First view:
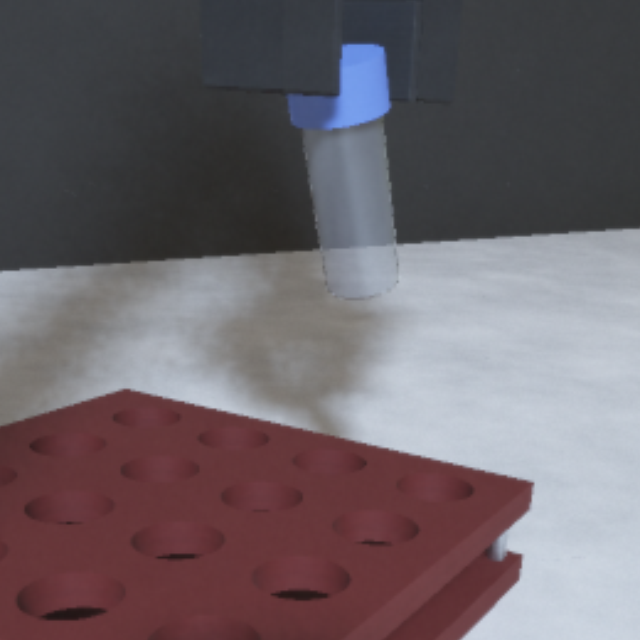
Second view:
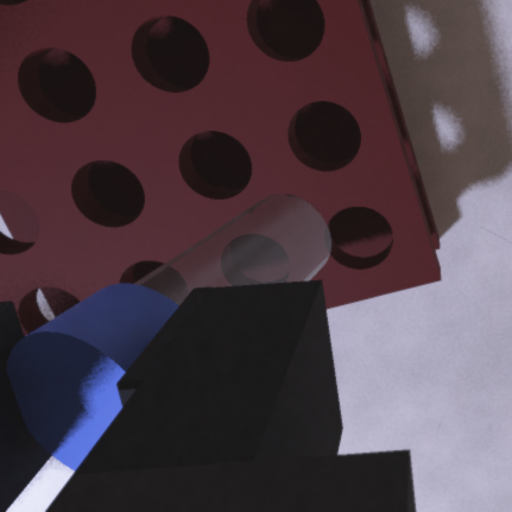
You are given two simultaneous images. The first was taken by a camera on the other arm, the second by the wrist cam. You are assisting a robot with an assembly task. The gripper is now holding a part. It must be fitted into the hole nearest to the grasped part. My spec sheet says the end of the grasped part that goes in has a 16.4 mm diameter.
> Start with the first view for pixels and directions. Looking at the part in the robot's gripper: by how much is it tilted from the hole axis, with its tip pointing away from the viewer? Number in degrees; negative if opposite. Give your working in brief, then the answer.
If it were straight, the part would be seen about 81° from end-on
It's seen about 68° from end-on
Its tail end leans 81 - 68 = 13° toward the viewer, so its tip points away from the viewer
Answer: 13
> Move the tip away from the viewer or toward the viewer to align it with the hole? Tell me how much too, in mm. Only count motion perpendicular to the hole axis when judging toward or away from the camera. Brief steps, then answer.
The first view: tip at (363, 286), hole at (329, 461)
The second view: tip at (292, 233), hole at (324, 136)
Let g be the gap along the axis, d the offset away from the first view's camera, and s the offset to the right in the first view
s ≈ 6.4 mm
In the first view it looks 38.7 mm out along the axis: 0.94 g + 0.33 d = 38.7
In the second view it looks 17.7 mm out along the axis: 0.31 g - 0.94 d + 0.12 s = 17.7
Solving: g = 42.6 mm, d = -4.0 mm
Answer: away, 4.0 mm
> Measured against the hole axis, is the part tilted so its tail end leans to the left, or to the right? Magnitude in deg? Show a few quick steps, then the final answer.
Tip at (363, 286)
30 mm back along its center line: (343, 139)
If it were straight, that would be at (370, 132)
The difference has a component of 26.6 px to the left
At about 4.91 px/mm, that's 26.6 / 4.91 = 5.4 mm
Its tail end leans asin(5.4 / 30) = 10° that way, so its tip points to the right
Answer: left, 10 deg
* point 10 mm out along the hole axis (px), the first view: (330, 422)
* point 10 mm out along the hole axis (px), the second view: (316, 147)
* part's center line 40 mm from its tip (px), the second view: (112, 383)
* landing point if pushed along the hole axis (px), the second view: (332, 164)
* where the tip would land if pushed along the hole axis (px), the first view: (354, 468)
